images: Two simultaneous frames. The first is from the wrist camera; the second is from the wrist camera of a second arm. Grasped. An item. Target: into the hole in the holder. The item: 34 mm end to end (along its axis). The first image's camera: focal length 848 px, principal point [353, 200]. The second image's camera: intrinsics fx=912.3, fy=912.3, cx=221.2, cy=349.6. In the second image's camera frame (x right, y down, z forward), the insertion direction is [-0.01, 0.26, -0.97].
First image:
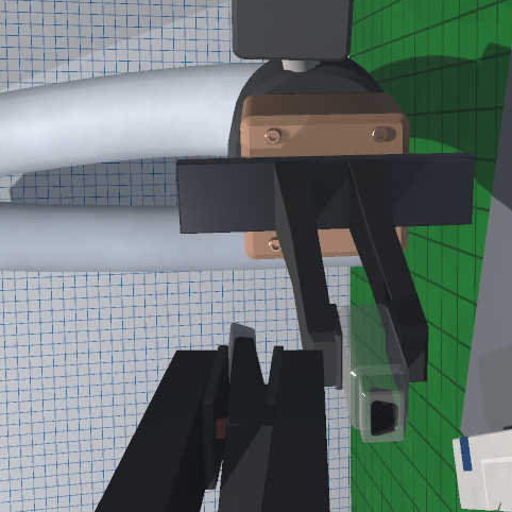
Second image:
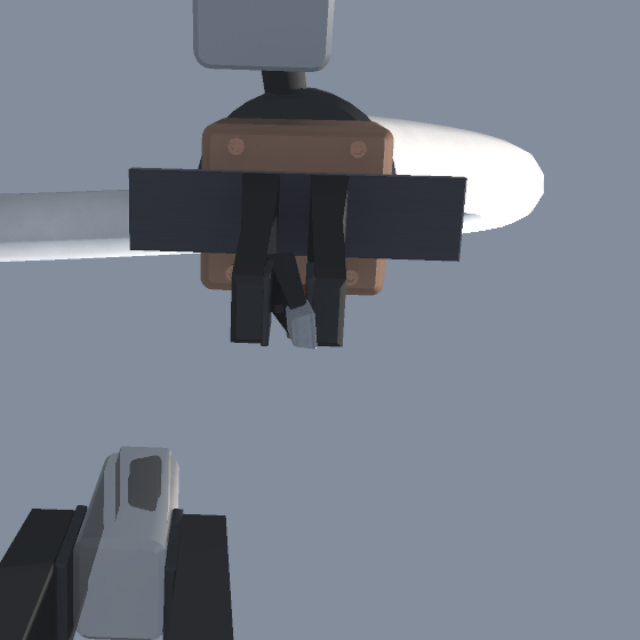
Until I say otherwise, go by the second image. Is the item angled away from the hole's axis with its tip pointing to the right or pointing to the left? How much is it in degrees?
2° right
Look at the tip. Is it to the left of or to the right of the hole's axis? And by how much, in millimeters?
23.2 mm right
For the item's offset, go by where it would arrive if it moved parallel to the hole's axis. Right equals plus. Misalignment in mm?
23.2 mm
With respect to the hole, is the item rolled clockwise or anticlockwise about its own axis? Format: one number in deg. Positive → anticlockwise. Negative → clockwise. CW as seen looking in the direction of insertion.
-8
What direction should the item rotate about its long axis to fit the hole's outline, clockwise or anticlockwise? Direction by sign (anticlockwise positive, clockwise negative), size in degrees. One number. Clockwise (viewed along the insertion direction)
+8
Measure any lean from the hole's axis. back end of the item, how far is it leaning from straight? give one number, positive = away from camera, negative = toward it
-2°
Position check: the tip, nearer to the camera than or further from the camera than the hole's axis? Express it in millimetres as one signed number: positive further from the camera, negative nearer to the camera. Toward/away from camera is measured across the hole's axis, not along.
-19.7
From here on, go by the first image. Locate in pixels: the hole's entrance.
[384, 417]
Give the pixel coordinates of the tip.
[241, 340]
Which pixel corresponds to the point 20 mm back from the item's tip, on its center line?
[243, 407]
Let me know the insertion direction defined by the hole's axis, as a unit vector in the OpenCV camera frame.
[-0.10, -0.29, 0.95]
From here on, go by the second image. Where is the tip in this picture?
[304, 331]
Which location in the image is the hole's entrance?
[145, 477]
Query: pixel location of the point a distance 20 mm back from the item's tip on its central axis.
[290, 299]
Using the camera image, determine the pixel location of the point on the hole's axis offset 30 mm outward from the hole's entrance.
[160, 410]
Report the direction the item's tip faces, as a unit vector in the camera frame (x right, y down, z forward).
[0.03, 0.29, -0.96]
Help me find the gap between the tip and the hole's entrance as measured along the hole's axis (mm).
9.9
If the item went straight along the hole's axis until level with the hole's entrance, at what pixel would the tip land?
[309, 348]
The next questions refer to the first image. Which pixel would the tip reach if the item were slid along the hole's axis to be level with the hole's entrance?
[243, 312]
